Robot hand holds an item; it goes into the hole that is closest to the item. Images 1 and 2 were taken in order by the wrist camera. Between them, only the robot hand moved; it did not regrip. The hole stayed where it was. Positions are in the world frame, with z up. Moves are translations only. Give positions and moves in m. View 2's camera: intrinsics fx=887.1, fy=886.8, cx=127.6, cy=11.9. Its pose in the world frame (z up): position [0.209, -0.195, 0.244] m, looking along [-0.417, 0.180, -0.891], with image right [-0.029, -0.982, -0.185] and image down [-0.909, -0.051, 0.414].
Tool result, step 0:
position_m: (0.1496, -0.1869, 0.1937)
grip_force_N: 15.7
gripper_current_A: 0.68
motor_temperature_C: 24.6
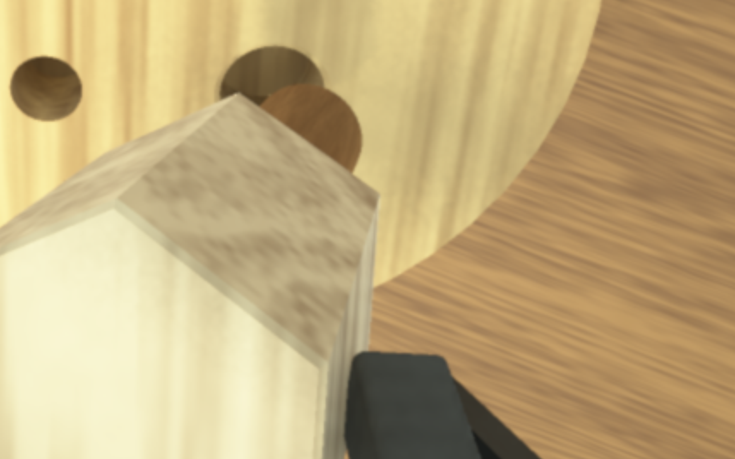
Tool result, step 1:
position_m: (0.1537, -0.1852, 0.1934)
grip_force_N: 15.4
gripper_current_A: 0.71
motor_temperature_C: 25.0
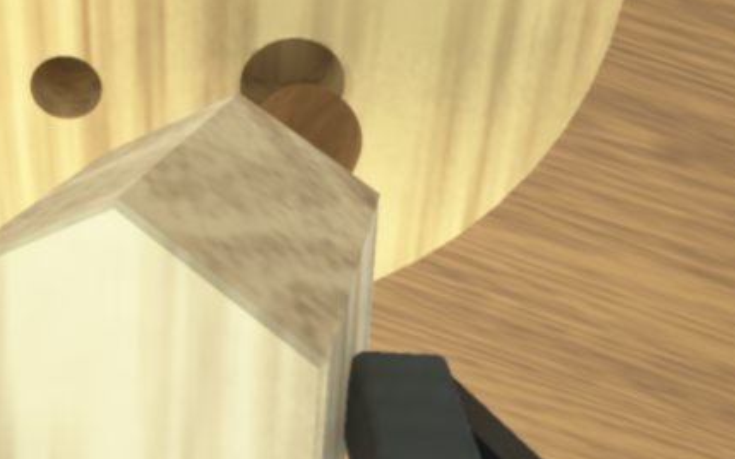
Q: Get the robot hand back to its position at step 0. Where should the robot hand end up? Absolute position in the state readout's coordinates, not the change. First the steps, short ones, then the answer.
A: Now at (0.1537, -0.1852, 0.1934)
Move by (-0.0041, -0.0017, 0.0003)
x: 0.1537 - 0.0041 = 0.1496
y: -0.1852 - 0.0017 = -0.1869
z: 0.1934 + 0.0003 = 0.1937
Answer: (0.1496, -0.1869, 0.1937)
